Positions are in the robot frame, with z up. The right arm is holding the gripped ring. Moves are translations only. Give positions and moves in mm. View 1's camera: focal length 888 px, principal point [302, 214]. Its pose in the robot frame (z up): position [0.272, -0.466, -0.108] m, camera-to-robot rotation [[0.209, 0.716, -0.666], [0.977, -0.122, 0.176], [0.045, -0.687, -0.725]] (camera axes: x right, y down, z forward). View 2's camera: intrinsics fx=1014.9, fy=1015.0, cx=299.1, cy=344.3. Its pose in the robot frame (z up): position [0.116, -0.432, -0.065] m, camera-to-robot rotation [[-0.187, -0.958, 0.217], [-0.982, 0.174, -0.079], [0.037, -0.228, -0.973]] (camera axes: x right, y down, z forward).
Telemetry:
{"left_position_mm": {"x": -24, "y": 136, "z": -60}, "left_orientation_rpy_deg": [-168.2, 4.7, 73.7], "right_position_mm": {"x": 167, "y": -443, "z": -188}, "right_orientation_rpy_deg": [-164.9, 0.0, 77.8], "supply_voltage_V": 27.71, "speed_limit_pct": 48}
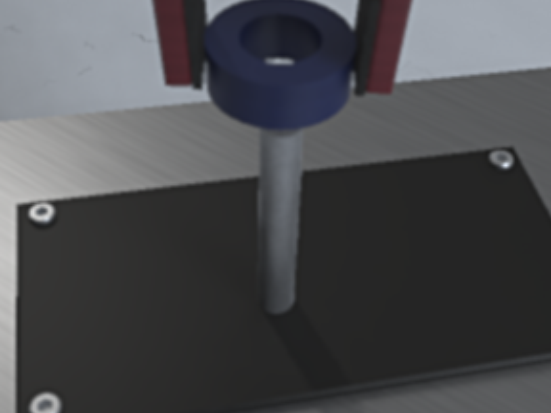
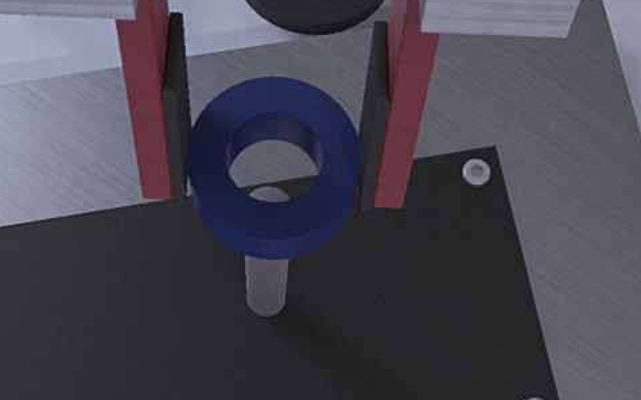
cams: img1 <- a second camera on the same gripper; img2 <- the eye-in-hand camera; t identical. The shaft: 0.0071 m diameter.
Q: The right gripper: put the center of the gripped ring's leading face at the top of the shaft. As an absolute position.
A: {"x": 166, "y": -442, "z": -196}
